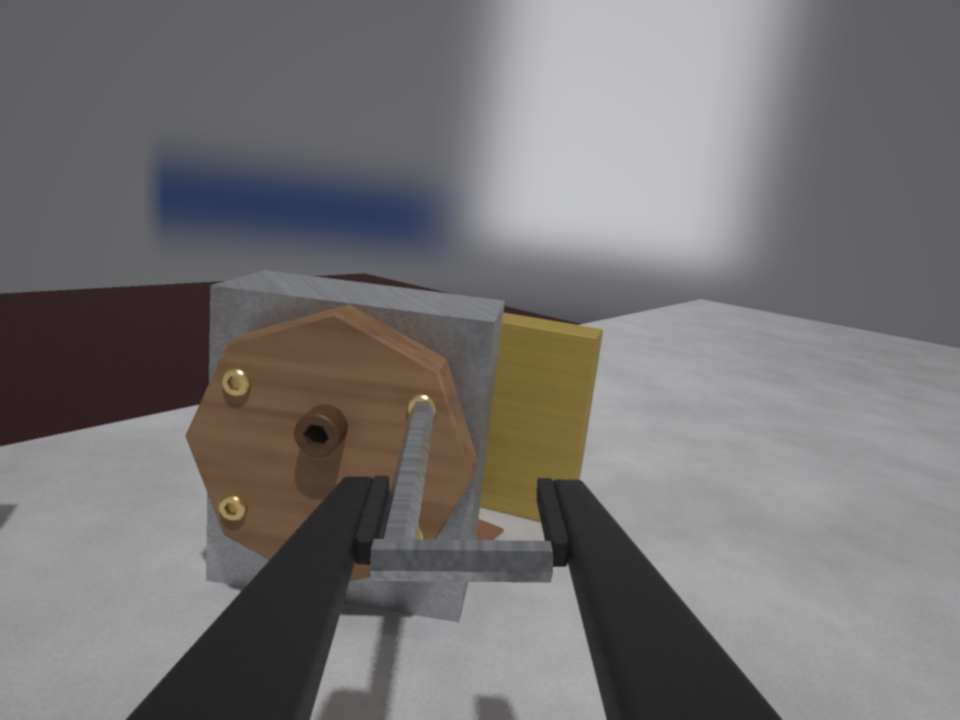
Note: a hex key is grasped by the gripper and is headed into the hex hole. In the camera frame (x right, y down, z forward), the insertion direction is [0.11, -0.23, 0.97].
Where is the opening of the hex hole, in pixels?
(315, 436)

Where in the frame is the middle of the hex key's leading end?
(422, 411)

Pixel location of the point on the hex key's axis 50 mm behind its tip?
(398, 533)

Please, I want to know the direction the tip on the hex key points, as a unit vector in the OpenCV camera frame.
[-0.02, -0.25, 0.97]

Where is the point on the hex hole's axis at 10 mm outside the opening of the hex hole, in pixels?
(298, 453)

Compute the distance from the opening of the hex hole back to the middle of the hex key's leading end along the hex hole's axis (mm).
2 mm

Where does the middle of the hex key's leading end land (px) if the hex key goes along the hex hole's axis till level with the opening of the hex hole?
(424, 408)

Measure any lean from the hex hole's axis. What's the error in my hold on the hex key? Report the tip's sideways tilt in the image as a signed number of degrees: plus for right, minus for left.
-7°

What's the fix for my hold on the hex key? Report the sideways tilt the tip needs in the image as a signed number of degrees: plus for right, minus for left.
7°

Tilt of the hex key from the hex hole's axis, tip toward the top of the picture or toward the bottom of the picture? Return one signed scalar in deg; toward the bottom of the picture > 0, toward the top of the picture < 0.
-1

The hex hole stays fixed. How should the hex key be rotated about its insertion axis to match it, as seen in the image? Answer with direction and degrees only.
clockwise 5 degrees

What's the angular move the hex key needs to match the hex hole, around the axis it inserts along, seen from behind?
5 degrees clockwise

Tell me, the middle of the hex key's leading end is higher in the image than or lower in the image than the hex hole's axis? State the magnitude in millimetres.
Higher, 7 mm

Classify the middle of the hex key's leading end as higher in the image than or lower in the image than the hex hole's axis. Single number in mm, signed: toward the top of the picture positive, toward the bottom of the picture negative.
7

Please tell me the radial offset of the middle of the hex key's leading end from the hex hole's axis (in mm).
25 mm
